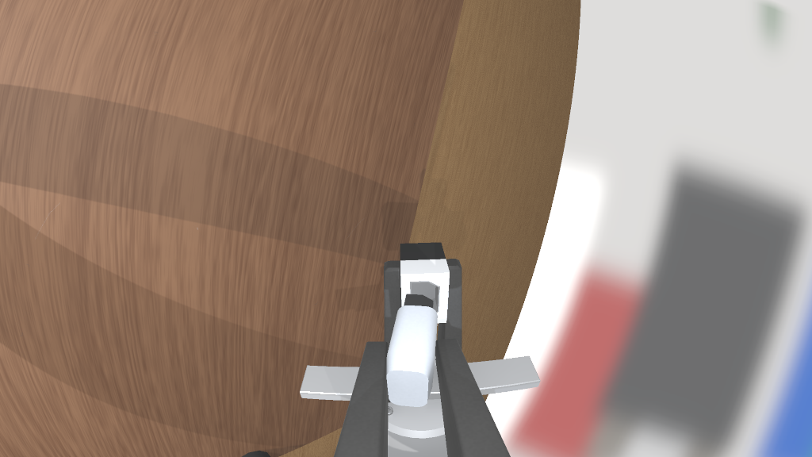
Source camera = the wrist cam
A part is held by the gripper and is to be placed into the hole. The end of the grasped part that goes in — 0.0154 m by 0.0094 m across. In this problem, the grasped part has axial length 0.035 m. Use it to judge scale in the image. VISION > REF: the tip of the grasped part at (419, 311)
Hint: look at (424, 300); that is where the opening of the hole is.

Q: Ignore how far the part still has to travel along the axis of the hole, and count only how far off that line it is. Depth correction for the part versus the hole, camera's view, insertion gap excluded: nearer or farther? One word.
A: nearer

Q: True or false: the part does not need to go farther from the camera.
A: True

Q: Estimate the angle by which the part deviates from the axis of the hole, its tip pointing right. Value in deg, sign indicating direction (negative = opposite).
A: 9

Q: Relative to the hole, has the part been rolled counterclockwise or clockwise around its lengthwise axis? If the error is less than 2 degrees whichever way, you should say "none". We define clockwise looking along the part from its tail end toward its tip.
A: none
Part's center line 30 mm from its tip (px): (409, 377)
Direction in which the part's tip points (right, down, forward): [0.13, -0.41, 0.90]
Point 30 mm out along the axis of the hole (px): (432, 361)
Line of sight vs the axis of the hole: 37 degrees
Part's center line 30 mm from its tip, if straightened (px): (426, 376)
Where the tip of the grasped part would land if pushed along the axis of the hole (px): (419, 303)
